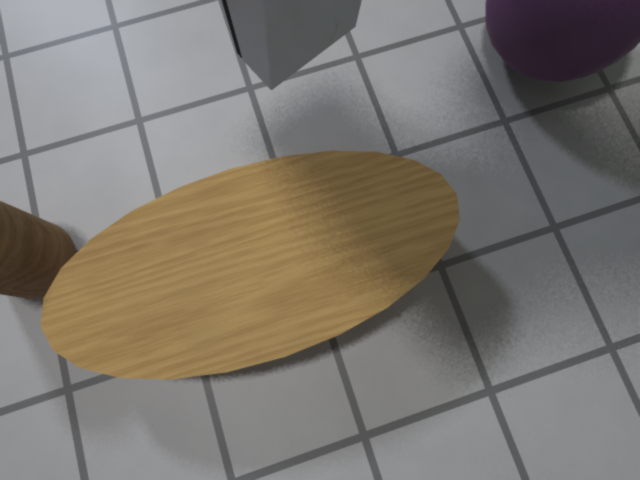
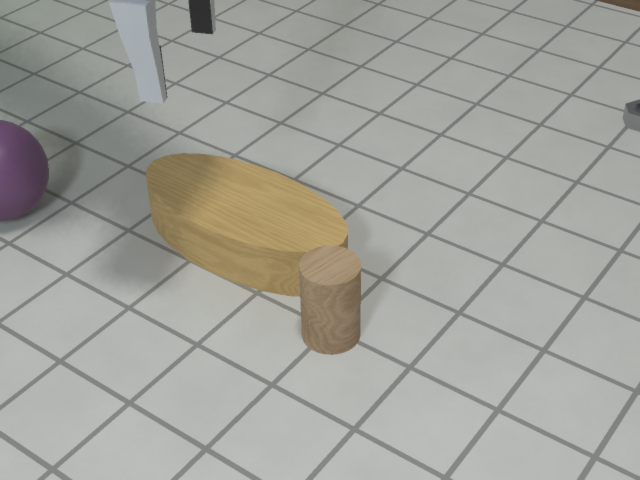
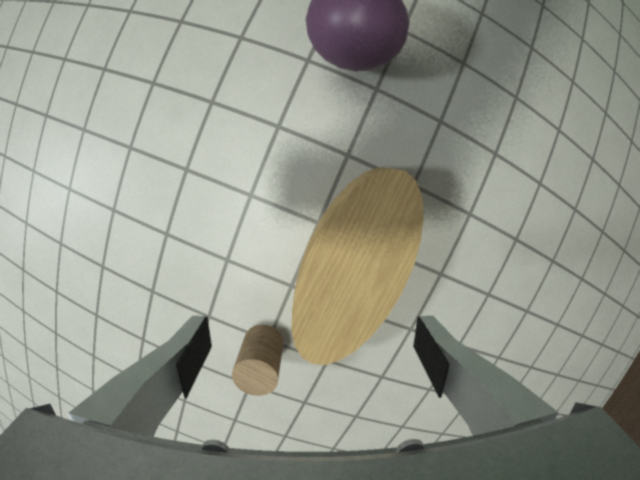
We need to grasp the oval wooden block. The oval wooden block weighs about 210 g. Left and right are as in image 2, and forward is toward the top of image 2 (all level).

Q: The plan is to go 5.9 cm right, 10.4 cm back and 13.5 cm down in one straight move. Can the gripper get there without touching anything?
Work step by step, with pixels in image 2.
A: Path of the gripper's tip: (180, 63) to (286, 359)
Height above the table: 15.2 cm to 1.7 cm
After 16.3 cm, a finger hits the wooden cylinder at (302, 256).
Answer: No.
